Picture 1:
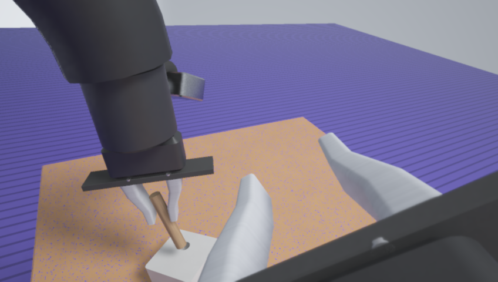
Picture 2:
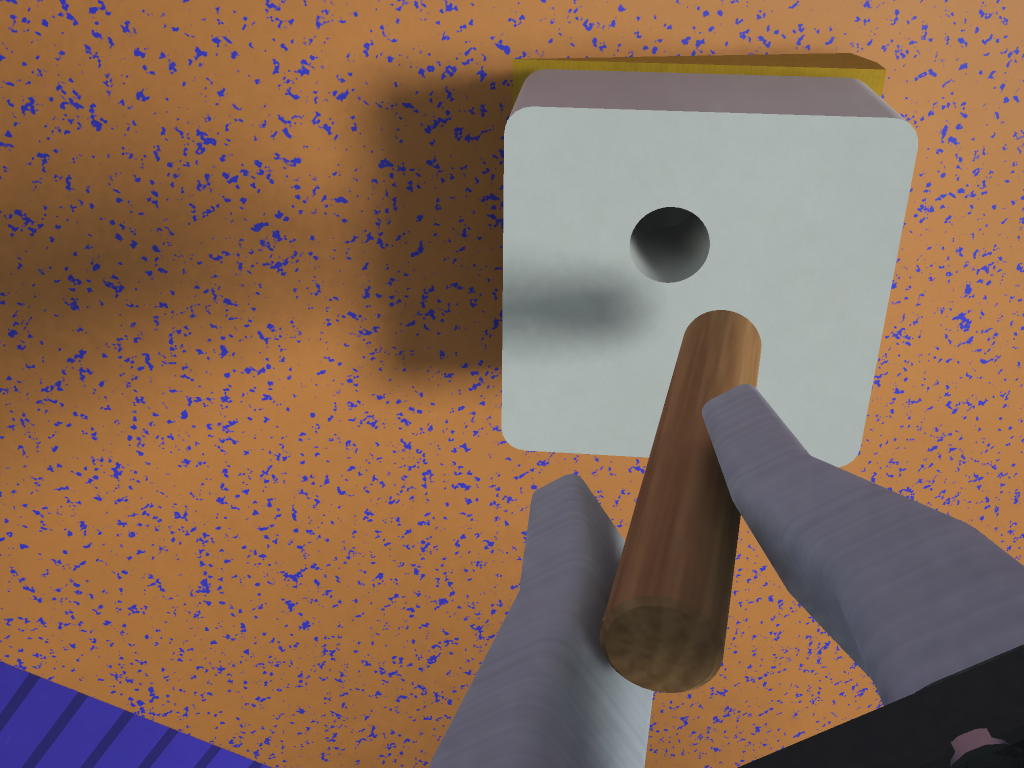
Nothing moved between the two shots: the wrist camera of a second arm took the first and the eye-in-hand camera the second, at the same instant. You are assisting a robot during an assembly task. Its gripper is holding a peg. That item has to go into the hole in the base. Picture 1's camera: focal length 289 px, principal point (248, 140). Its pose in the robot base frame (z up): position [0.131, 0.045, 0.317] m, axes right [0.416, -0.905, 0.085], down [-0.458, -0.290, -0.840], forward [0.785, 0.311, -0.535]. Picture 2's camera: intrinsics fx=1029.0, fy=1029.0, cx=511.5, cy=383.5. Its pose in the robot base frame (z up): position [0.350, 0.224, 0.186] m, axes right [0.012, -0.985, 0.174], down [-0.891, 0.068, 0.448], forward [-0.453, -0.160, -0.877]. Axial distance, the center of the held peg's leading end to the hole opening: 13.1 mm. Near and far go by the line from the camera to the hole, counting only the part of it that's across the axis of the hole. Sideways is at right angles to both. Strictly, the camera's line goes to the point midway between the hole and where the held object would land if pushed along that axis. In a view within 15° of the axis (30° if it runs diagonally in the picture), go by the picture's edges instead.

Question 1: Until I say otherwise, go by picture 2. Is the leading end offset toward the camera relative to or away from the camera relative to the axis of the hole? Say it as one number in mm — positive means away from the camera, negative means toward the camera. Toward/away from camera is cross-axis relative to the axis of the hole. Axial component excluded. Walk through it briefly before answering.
Picture 2: leading end at (721, 343), hole at (669, 245)
Picture 1: leading end at (181, 245), hole at (184, 246)
Let g be the gap along the axis, d the offset away from picture 2's camera, and s the offset to the right in picture 2
s ≈ 5.0 mm
In picture 2 it looks 15.1 mm out along the axis: 0.33 g + 0.94 d - 0.04 s = 15.1
In picture 1 it looks 1.5 mm out along the axis: 0.75 g - 0.54 d - 0.38 s = 1.5
Solving: g = 13.0 mm, d = 11.7 mm
Answer: 11.7
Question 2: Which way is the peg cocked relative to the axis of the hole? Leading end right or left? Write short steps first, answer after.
Leading end at (721, 343)
50 mm back along its center line: (681, 545)
If it were straight, that would be at (766, 548)
The difference has a component of 83.5 px left
At about 9.92 px/mm, that's 83.5 / 9.92 = 8.4 mm
Its rear end leans asin(8.4 / 50) = 10° that way, so its leading end points right
Answer: right
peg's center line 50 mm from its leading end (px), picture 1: (161, 207)
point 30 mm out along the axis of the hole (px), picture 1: (177, 225)
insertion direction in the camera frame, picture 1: [0.16, 0.89, 0.43]
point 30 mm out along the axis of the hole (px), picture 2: (680, 324)
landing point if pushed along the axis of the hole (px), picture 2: (714, 309)
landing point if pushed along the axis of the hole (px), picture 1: (184, 254)
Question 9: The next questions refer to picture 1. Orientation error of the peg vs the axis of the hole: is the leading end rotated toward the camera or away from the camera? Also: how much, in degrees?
toward, 7°
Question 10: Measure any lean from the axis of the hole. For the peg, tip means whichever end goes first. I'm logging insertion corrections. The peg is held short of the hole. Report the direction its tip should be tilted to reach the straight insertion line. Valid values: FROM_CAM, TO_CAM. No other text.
FROM_CAM
